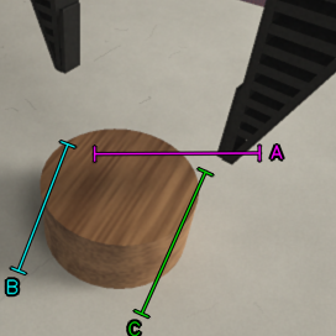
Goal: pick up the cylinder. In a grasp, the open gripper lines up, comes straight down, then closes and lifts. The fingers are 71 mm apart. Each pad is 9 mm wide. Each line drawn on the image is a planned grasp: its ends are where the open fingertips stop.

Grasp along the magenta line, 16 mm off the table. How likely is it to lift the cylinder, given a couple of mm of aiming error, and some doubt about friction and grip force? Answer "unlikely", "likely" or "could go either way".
unlikely
